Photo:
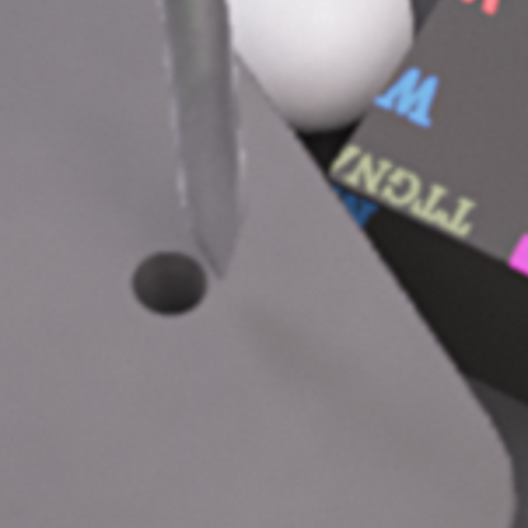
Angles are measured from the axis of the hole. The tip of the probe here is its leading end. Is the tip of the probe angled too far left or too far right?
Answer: Too far right

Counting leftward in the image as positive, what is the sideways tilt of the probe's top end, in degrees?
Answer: 8°

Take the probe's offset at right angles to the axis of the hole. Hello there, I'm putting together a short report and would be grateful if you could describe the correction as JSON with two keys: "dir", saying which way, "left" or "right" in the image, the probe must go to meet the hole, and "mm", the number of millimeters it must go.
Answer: {"dir": "left", "mm": 4}

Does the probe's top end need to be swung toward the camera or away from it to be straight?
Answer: The top end needs to be swung toward the camera.
